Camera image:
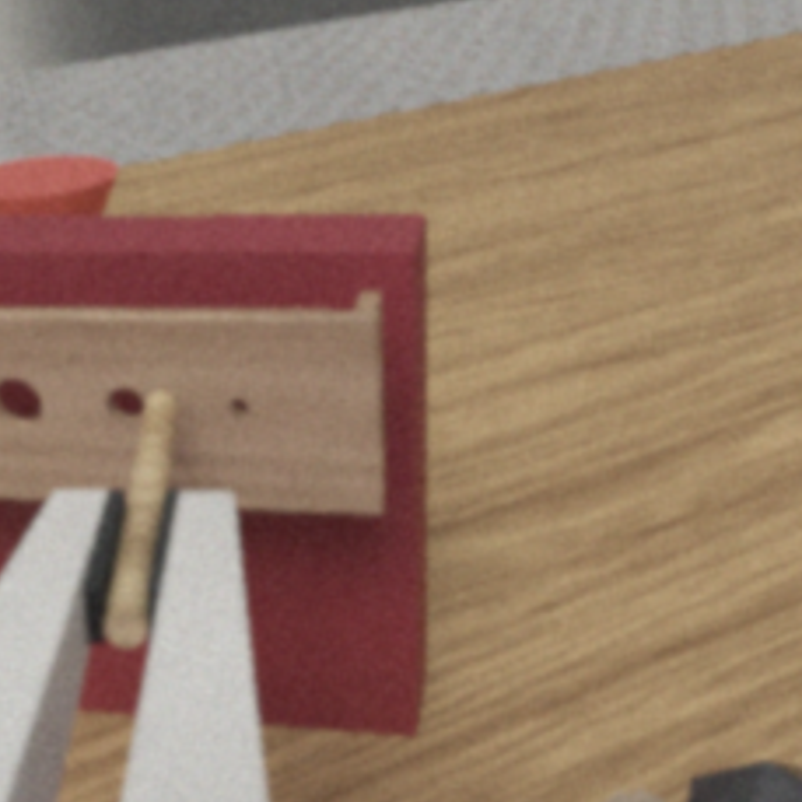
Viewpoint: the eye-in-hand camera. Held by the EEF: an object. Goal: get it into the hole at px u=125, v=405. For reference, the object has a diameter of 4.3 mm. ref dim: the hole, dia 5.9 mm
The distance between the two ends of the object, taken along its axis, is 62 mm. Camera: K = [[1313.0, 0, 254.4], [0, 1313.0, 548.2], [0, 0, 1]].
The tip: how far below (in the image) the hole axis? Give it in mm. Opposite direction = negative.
-1.9

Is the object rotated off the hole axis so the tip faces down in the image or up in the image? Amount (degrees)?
Down, 4°

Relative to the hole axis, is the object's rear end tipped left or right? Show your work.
Tip at [161, 405]
50 mm back along its center line: [135, 571]
If it were straight, that would be at [43, 591]
The difference has a component of 91.4 px right
At about 8.68 px/mm, that's 91.4 / 8.68 = 10.5 mm
Its rear end leans asin(10.5 / 50) = 12° that way, so its tip points left
Answer: Right

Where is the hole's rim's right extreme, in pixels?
[144, 407]

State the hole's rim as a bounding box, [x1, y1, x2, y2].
[106, 387, 144, 423]

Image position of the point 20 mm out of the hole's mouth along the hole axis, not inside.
[82, 467]

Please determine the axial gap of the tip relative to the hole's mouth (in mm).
2.6 mm

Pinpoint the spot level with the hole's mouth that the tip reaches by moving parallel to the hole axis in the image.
[166, 397]
